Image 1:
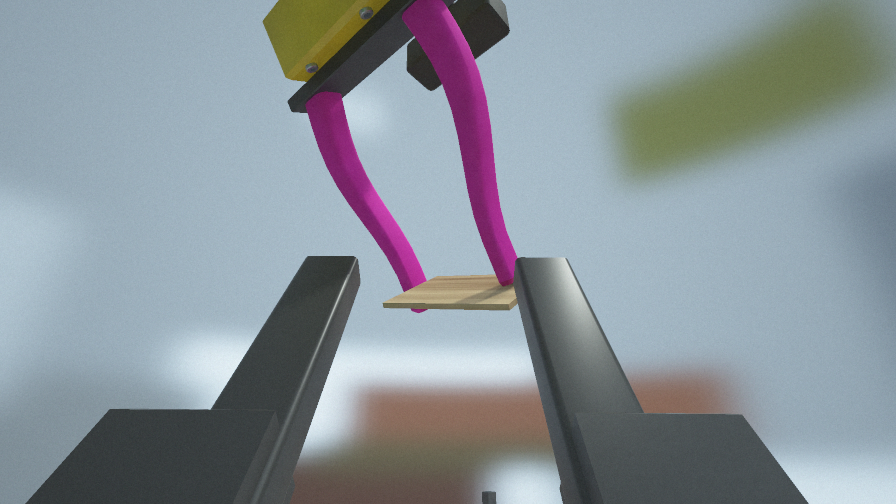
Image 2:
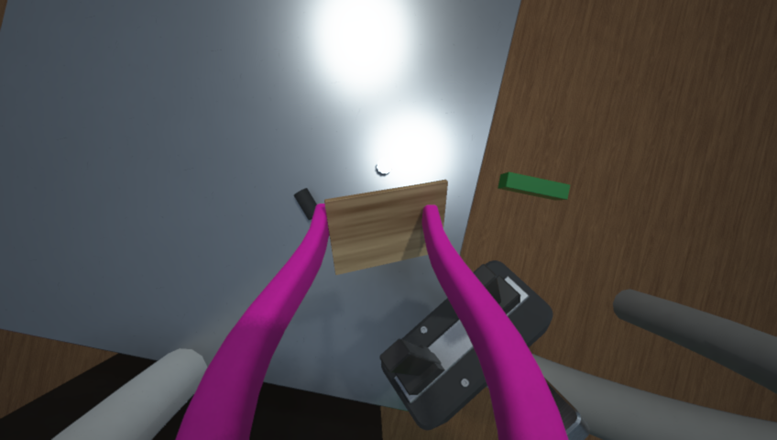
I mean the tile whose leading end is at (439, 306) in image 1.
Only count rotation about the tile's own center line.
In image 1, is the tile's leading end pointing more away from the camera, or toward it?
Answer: Toward
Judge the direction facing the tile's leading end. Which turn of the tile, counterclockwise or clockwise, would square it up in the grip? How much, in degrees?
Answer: Counterclockwise, 16°
